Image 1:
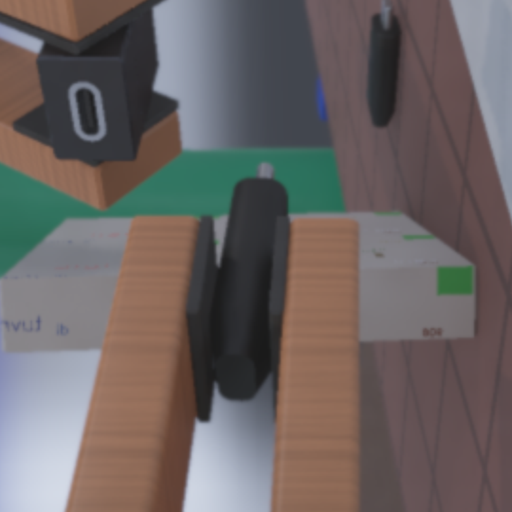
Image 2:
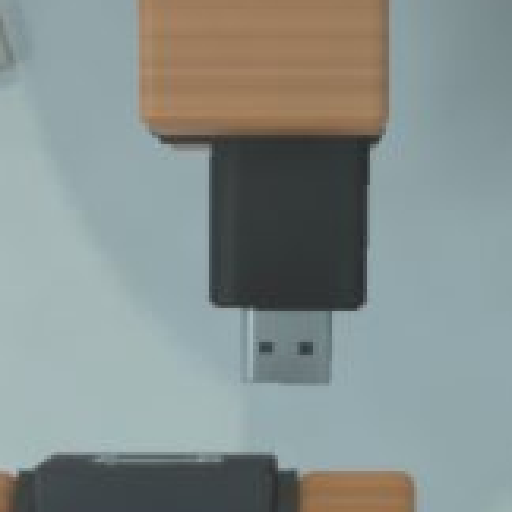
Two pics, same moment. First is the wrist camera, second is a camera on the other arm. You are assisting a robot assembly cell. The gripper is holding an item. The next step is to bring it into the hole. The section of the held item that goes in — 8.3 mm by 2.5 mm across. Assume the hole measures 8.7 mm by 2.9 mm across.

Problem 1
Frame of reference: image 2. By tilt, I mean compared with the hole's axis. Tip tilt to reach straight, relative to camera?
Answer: 2.3° toward the camera.
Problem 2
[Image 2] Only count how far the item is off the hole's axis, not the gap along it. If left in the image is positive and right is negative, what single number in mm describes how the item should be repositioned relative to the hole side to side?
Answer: +11 mm
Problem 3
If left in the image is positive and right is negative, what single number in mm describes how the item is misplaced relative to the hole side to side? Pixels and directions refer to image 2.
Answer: -11 mm
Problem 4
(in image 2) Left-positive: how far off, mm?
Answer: -11 mm
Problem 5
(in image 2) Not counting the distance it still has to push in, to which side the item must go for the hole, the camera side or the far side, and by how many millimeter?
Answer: To the camera side, 26 mm.
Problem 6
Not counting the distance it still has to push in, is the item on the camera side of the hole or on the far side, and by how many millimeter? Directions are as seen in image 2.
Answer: On the far side, 26 mm.
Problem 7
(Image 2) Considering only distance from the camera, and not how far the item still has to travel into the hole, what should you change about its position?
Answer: Move it closer to the camera
